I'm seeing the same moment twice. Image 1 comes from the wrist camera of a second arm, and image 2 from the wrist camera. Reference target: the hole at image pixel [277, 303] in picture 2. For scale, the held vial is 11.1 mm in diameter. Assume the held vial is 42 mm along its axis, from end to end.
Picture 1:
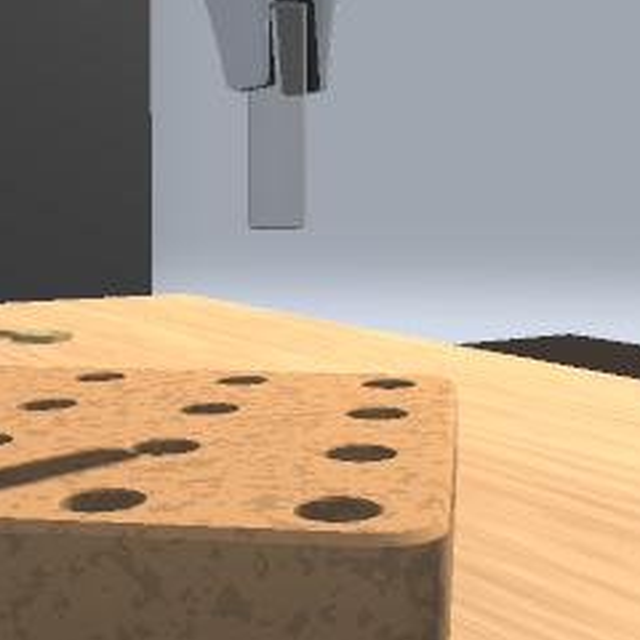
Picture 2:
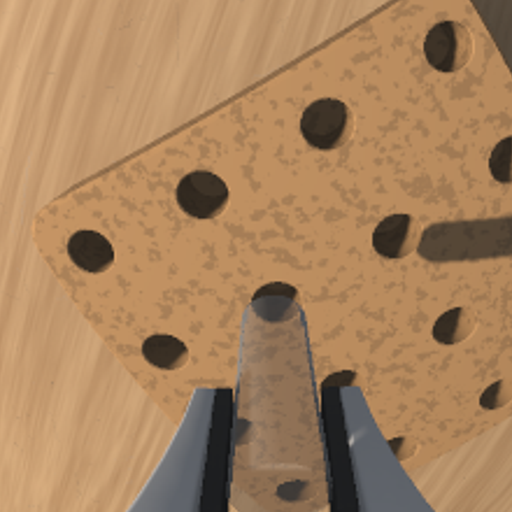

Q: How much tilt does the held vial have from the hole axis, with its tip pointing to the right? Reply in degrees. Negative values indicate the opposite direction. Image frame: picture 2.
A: -0.8

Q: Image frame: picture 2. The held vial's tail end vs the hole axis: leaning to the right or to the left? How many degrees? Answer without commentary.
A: right, 0.8 degrees

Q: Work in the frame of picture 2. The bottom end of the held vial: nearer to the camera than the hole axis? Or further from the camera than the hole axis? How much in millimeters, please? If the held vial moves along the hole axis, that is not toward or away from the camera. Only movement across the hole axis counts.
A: nearer, 17.6 mm

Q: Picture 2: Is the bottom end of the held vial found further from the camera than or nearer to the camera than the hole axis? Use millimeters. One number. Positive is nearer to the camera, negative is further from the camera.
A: 17.6

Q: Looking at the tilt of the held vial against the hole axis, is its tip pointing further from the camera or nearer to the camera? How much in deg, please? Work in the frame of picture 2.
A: further, 1.2 degrees

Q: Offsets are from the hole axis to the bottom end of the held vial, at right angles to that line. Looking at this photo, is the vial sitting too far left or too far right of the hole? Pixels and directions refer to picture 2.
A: It's sitting too far left.

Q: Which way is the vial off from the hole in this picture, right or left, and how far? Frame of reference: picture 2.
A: Left, 0.9 mm
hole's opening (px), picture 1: [207, 408]
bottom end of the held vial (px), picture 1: [276, 228]
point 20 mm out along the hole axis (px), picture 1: [206, 309]
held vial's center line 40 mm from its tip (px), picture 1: [277, 16]
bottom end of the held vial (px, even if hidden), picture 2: [273, 319]
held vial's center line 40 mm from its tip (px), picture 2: [279, 482]
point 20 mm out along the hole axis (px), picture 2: [278, 346]
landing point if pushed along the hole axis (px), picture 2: [273, 241]
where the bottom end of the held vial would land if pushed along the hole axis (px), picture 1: [276, 418]

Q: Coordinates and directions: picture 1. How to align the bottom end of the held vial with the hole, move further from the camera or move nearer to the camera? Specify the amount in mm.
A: further, 11.1 mm

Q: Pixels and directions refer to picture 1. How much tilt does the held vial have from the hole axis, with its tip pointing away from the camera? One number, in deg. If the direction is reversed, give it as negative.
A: 1.4
